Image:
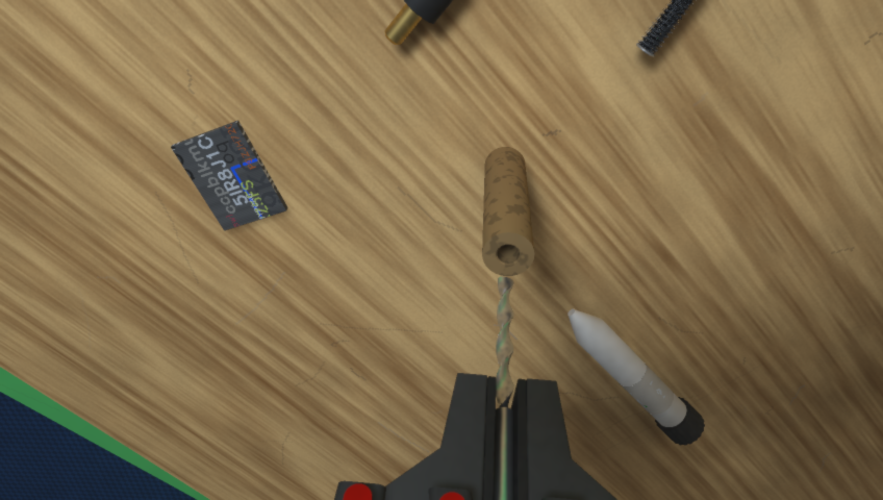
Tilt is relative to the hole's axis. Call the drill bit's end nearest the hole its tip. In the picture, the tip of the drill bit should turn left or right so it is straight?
left

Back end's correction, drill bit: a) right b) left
a

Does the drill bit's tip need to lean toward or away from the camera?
It needs to lean away from the camera.

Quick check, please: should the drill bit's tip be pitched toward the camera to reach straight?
No

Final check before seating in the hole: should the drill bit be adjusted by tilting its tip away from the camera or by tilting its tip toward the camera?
It should be adjusted by tilting its tip 9° away from the camera.

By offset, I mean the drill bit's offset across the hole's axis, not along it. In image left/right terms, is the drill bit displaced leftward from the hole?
Yes

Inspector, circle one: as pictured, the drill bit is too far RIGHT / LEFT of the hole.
Left

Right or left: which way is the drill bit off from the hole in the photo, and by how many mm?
Left, 0.8 mm

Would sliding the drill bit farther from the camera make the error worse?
Yes

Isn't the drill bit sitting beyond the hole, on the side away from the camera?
Yes
